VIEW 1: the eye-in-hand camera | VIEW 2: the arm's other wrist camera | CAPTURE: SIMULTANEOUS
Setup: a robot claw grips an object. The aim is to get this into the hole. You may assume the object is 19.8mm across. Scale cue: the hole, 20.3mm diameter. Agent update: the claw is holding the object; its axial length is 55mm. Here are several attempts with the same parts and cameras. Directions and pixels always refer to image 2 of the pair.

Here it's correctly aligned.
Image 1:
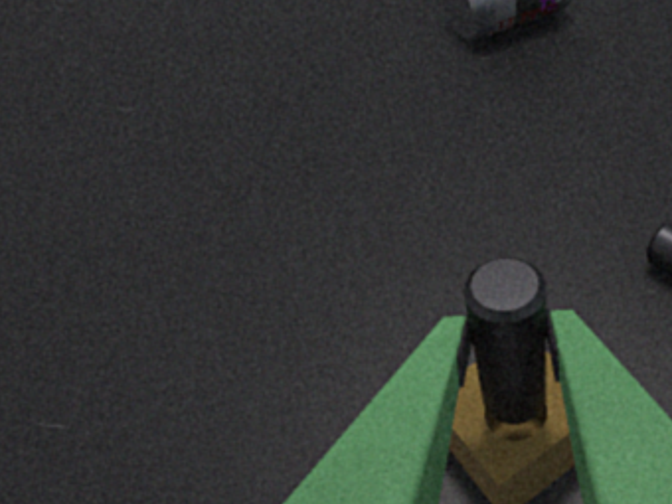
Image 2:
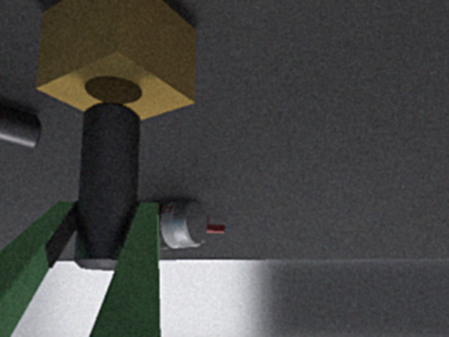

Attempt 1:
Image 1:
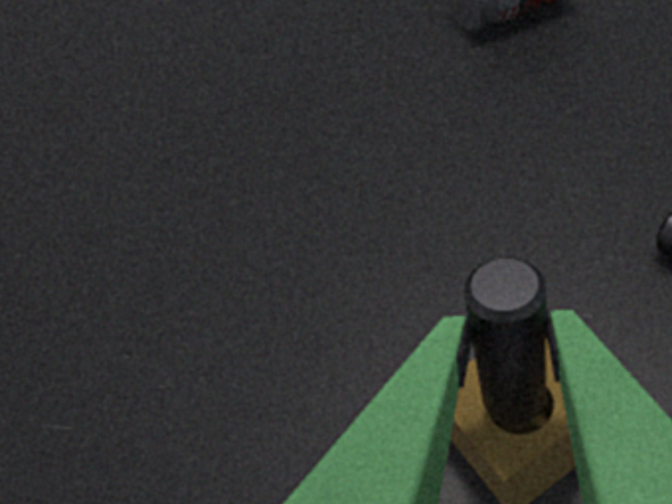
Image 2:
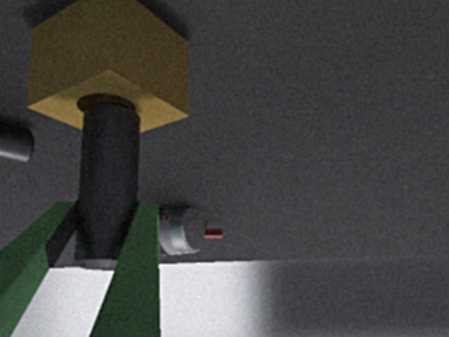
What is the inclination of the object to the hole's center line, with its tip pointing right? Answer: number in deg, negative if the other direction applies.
2
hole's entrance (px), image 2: [106, 107]

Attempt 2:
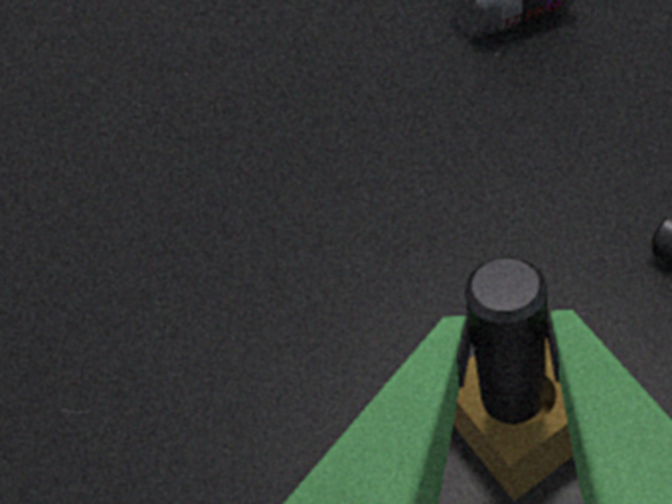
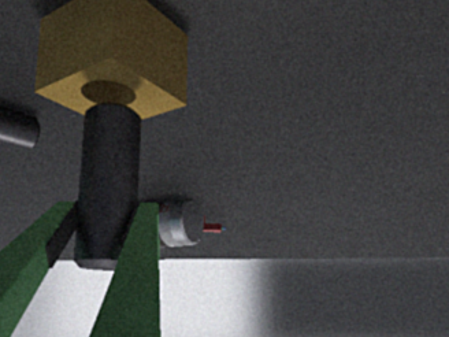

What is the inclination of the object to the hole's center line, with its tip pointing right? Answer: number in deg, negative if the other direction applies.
1

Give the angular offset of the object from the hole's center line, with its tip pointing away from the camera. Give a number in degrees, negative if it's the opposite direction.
0
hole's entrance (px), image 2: [108, 94]
